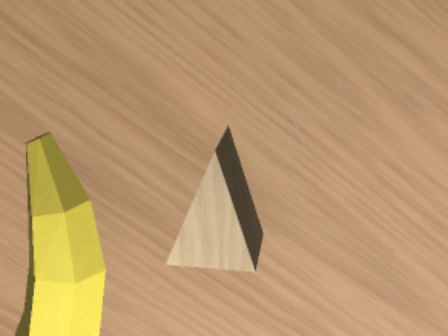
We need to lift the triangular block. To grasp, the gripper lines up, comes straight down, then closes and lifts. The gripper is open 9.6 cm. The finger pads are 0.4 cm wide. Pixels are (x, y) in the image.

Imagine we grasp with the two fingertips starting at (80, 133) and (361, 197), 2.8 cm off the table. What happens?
It's held firmly, and lifts cleanly.
